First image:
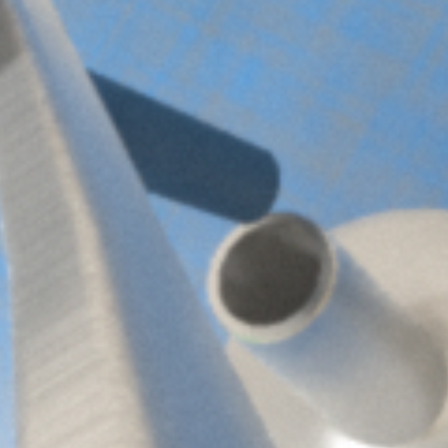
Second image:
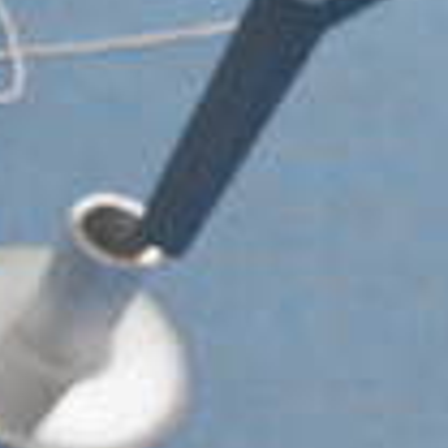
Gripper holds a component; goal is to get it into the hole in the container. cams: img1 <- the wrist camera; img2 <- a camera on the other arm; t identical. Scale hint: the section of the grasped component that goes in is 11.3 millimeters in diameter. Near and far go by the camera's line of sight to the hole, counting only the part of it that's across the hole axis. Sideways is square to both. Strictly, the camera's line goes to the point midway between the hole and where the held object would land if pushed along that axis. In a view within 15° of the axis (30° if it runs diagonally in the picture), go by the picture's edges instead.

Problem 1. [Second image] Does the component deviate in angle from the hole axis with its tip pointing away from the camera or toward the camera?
Toward
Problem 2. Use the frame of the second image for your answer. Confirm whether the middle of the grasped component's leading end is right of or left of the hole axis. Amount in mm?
6.6 mm right
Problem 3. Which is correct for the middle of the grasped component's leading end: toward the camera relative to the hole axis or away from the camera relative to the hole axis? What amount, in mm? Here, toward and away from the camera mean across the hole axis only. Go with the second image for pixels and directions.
4.6 mm toward
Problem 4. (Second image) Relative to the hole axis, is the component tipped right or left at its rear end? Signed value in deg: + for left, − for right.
0
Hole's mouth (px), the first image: (267, 273)
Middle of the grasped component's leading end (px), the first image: (251, 185)
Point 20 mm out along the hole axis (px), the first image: (170, 181)
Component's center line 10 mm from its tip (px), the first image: (183, 159)
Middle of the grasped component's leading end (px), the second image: (158, 242)
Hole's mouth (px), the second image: (117, 230)
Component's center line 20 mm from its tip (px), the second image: (224, 126)
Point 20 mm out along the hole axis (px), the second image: (167, 135)
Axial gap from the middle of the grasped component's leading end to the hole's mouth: 5.2 mm
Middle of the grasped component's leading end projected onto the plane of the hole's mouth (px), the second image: (145, 265)
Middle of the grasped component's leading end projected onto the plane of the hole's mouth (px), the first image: (274, 208)
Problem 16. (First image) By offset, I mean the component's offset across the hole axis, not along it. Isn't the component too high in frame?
Yes
